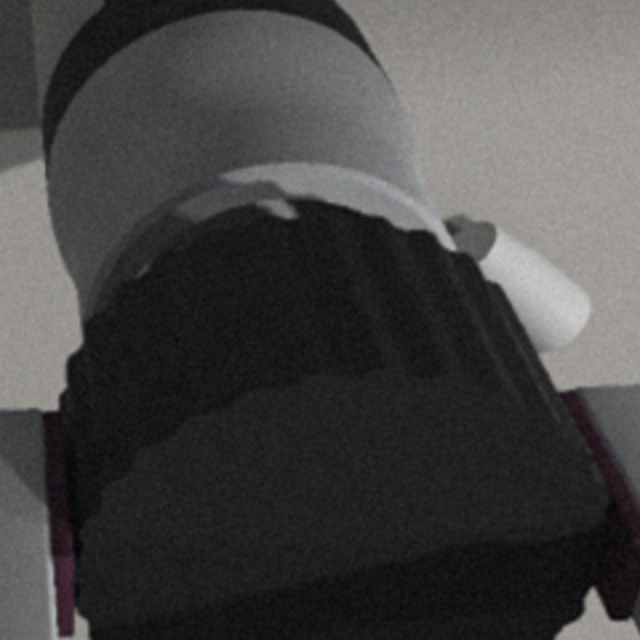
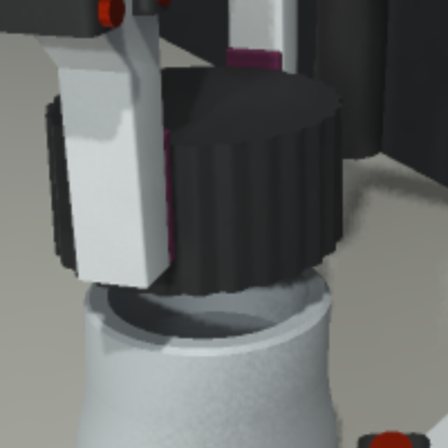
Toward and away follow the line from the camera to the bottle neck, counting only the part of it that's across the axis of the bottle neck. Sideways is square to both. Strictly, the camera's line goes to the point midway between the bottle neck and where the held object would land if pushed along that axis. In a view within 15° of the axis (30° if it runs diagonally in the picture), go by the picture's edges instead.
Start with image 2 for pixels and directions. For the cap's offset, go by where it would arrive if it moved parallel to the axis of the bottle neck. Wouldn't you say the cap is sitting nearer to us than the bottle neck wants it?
No

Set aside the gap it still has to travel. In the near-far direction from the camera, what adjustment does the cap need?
Move it nearer the camera.

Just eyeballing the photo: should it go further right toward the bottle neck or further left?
It should go further right.

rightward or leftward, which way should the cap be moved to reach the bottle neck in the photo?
rightward

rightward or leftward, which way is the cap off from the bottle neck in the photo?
leftward

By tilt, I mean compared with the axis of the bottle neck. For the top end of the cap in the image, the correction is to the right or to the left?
right
